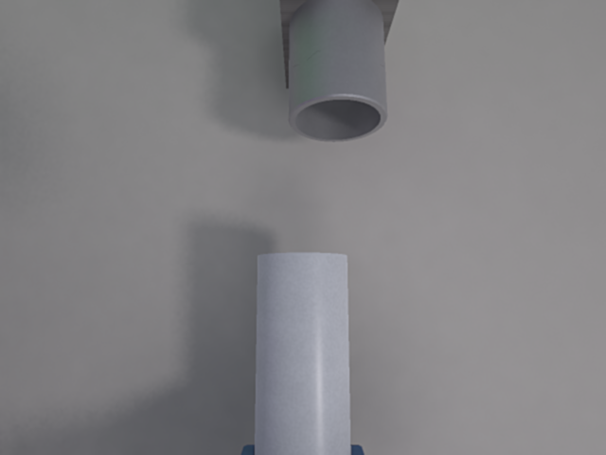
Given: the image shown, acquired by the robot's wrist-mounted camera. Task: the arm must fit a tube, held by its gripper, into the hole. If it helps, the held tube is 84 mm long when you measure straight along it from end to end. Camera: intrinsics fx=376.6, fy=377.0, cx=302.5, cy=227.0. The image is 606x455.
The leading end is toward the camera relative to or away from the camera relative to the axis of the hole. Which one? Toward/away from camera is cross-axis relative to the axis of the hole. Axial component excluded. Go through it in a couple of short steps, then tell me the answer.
Leading end at (302,256), hole at (337,121)
Gap along the axis ≈ 39.8 mm
Pushed straight in, it lands at (302,124)
Its miss has a component of 2.2 px away from the camera
Scale that way ≈ 1.56 px/mm
Offset = 2.2 / 1.56 = 1.4 mm
So: Away
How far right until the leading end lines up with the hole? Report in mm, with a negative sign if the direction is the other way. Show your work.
Leading end at (302,256), hole at (337,121)
Gap along the axis ≈ 39.8 mm
Pushed straight in, it lands at (302,124)
Its miss has a component of 34.8 px left
Scale that way ≈ 3.34 px/mm
Offset = 34.8 / 3.34 = 10.4 mm
So: +10.4
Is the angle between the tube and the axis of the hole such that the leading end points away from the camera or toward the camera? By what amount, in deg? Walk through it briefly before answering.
If it were straight, the tube would be seen about 83° from end-on
It's seen about 86° from end-on
Its tail end leans 86 - 83 = 3° away from the camera, so its leading end points toward the camera
So: Toward, 3 degrees
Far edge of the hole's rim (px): (335,139)
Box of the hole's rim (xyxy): [295, 99, 380, 139]
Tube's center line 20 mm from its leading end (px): (302,329)
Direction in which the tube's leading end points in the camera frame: [0.00, -0.99, 0.14]
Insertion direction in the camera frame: [0.00, -0.98, 0.20]
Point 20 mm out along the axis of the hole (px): (338,186)
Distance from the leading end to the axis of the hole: 10.5 mm
